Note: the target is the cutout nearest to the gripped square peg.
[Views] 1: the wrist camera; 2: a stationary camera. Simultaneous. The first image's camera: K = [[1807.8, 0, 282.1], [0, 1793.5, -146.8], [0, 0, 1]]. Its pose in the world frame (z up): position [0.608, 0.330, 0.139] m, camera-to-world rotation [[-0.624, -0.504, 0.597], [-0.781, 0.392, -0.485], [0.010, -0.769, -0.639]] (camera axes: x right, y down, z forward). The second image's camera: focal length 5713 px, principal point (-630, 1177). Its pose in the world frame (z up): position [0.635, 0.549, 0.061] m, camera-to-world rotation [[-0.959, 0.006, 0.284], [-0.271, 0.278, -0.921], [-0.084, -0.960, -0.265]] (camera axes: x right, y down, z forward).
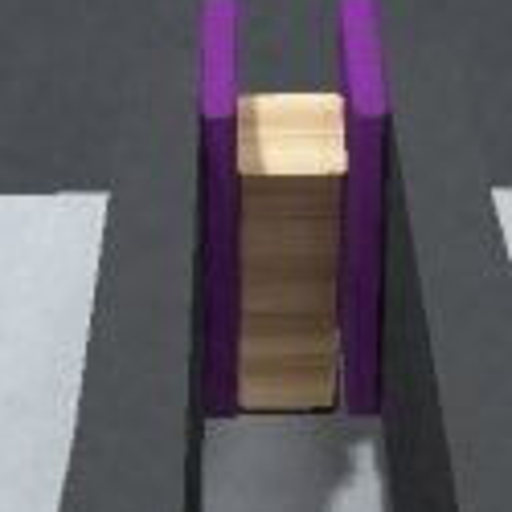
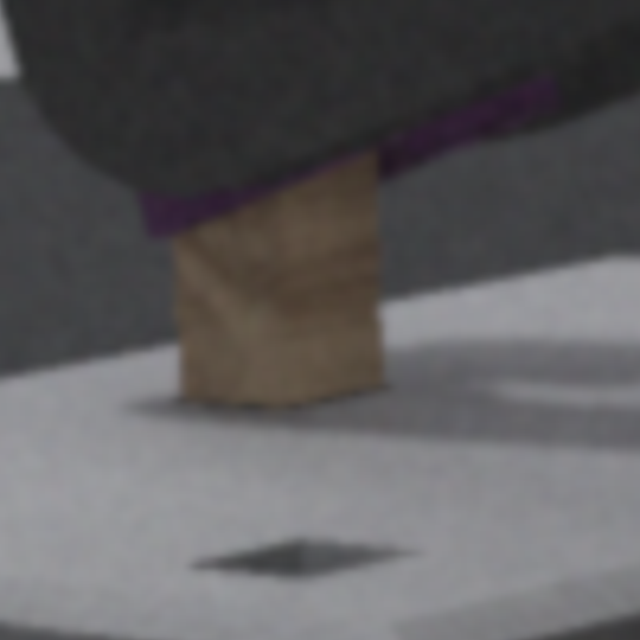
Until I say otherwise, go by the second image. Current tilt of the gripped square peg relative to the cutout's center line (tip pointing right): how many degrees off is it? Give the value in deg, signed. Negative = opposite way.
0
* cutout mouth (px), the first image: (286, 368)
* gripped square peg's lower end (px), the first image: (286, 367)
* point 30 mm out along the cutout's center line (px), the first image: (291, 101)
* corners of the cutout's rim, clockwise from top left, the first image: (233, 325), (336, 323), (341, 413), (233, 415)
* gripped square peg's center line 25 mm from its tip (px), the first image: (290, 150)
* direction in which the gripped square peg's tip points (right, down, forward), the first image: [-0.01, 0.77, 0.64]
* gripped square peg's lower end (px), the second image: (282, 390)
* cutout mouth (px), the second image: (282, 393)
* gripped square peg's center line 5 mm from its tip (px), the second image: (278, 284)
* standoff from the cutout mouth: 0 mm
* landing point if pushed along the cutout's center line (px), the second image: (282, 393)
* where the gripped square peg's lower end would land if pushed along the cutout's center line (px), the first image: (286, 368)
